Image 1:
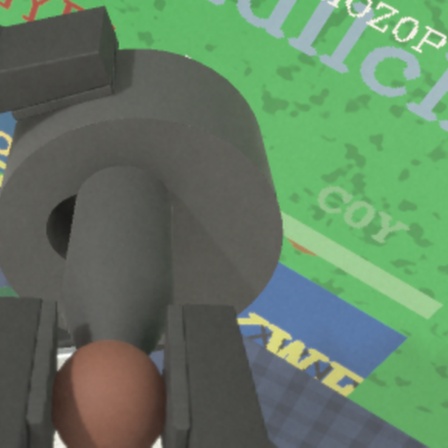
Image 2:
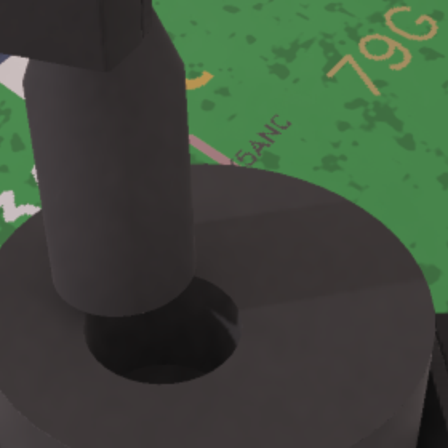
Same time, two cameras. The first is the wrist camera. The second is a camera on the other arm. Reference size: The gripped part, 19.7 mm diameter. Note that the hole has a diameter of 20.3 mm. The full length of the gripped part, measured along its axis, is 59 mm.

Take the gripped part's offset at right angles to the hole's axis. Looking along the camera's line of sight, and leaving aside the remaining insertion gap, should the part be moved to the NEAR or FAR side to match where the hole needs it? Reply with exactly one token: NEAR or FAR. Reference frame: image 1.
FAR
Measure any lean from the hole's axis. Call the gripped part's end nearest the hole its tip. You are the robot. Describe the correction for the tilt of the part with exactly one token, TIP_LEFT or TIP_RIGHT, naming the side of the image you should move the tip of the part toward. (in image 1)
TIP_LEFT
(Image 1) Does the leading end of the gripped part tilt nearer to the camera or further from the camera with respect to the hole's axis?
Further
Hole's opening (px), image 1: [94, 231]
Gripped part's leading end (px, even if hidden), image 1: [124, 205]
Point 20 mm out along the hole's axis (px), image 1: [89, 299]
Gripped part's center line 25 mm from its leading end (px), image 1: [117, 287]
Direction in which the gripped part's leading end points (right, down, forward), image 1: [0.07, -0.44, 0.90]
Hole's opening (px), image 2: [163, 323]
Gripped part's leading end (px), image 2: [124, 268]
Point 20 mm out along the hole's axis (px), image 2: [161, 194]
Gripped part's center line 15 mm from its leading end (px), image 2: [115, 177]
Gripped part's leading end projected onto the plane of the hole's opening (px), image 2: [125, 278]
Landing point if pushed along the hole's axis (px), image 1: [124, 200]
